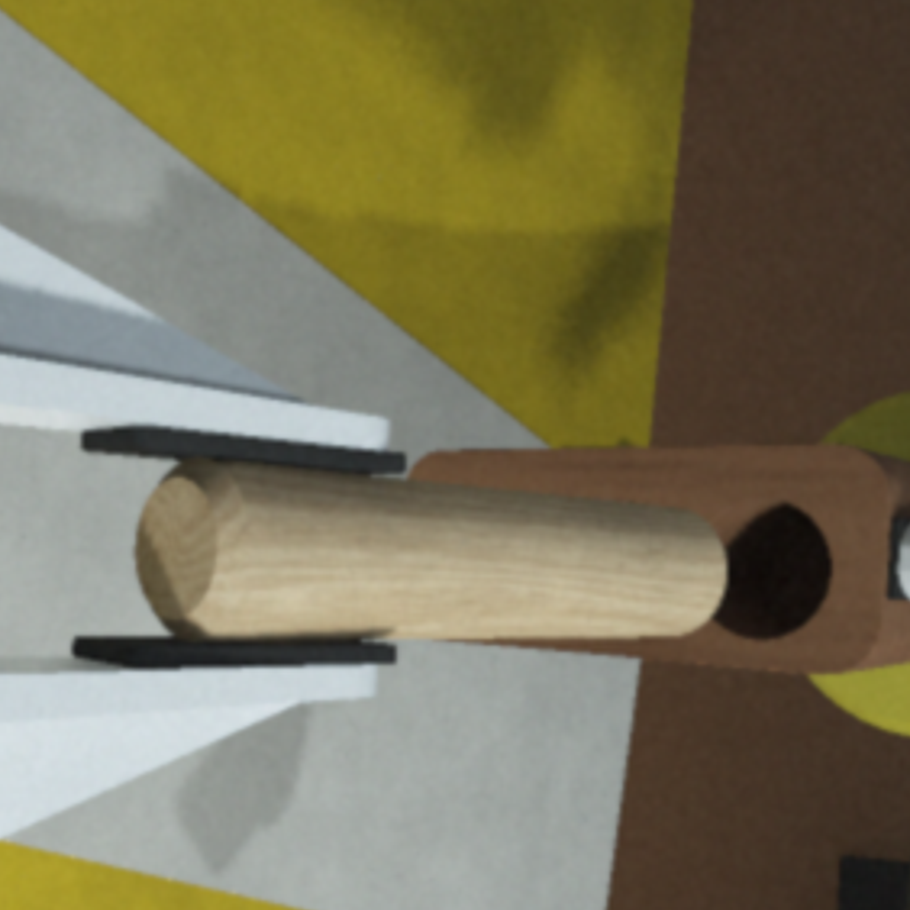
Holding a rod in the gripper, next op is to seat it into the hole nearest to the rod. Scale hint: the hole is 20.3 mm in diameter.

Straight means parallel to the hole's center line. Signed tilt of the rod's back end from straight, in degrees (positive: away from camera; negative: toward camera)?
+9°
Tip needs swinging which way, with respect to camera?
Away from the camera.
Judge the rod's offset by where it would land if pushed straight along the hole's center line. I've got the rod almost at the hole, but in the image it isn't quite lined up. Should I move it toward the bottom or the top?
top
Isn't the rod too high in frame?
No
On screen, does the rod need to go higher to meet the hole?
Yes
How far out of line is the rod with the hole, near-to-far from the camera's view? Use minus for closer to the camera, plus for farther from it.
+1.6 mm
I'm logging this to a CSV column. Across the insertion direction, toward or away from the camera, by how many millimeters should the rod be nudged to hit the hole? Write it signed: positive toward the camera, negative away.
1.6
